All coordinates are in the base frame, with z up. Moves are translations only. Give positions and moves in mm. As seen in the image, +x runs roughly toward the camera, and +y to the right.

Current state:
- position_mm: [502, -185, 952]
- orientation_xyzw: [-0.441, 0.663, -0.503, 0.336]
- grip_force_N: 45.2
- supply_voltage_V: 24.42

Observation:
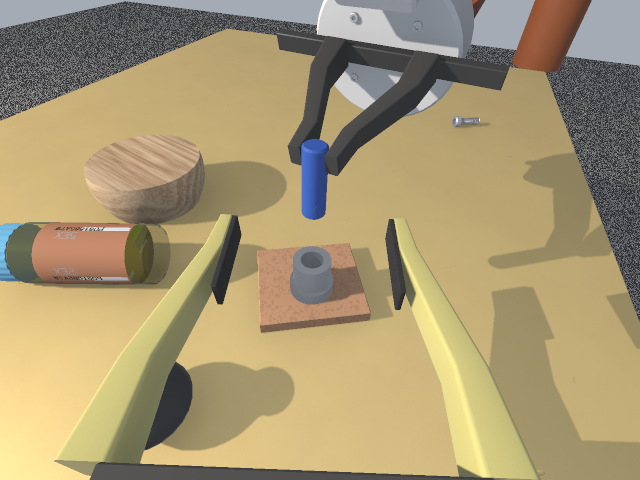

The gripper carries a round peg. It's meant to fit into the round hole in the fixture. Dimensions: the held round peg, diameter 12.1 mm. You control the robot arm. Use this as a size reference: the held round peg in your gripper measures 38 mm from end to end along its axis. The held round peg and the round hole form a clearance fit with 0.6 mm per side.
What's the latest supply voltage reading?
24.42 V

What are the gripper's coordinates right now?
[502, -185, 952]

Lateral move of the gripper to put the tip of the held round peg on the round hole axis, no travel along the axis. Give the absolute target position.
[502, -185, 952]
